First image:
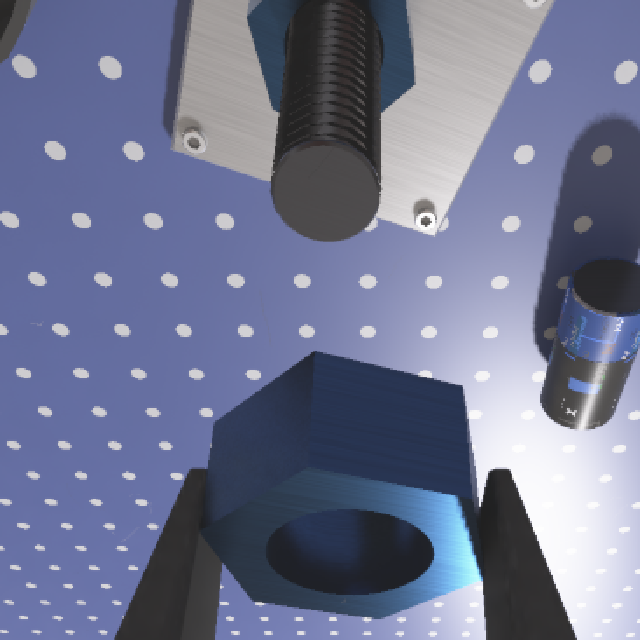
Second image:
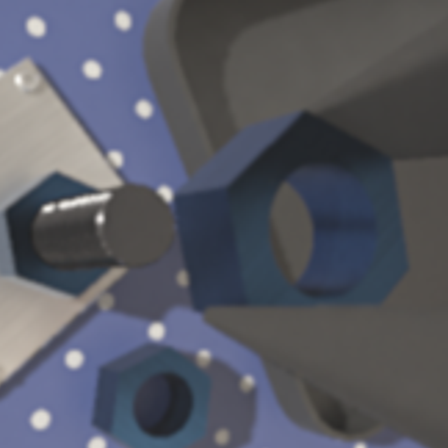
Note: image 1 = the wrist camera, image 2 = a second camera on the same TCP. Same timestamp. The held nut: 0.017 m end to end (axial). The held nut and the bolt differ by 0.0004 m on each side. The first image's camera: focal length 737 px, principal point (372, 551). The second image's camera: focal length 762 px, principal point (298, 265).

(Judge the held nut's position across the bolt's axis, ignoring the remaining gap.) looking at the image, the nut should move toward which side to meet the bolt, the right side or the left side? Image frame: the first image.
the left side
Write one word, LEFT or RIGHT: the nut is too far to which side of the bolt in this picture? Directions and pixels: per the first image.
RIGHT
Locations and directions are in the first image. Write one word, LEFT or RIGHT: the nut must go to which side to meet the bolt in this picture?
LEFT
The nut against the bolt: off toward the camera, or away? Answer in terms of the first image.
toward the camera
